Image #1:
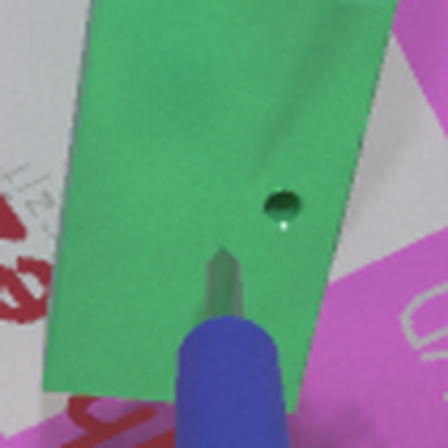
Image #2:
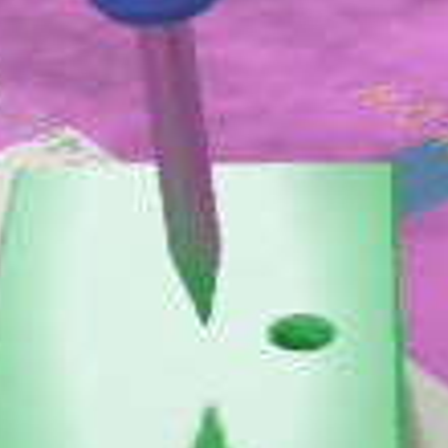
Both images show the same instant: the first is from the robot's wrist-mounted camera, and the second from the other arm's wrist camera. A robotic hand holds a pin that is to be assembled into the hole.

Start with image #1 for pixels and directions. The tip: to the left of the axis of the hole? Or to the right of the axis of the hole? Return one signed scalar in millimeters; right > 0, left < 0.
-11.4
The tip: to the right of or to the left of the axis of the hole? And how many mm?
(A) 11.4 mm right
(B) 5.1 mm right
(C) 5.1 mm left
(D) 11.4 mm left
D
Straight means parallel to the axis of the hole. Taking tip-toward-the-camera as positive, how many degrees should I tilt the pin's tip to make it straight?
8 degrees
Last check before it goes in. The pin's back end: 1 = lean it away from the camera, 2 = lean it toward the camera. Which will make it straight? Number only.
1
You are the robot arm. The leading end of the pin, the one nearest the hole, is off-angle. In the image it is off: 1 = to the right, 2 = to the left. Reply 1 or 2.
1
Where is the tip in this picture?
(222, 247)
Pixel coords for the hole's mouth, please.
(283, 208)
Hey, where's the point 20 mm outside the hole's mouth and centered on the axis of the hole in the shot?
(301, 276)
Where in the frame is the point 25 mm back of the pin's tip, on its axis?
(225, 321)
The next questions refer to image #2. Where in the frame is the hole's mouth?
(301, 332)
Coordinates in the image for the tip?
(205, 323)
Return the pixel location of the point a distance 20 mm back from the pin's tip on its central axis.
(180, 145)
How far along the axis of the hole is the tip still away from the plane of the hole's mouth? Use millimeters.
4.9 mm
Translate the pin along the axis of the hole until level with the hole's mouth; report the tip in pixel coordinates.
(208, 362)
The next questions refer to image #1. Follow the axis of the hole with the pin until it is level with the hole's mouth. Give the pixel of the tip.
(219, 231)
